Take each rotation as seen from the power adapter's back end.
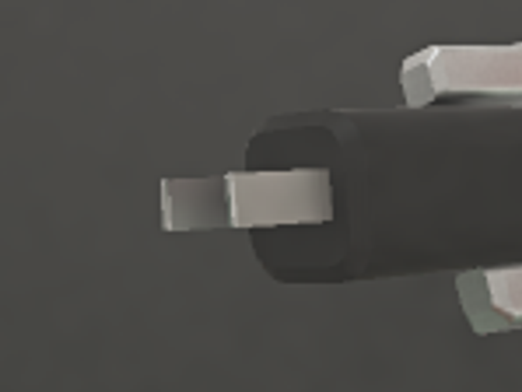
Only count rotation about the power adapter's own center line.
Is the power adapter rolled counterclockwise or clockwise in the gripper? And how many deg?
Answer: counterclockwise, 13°
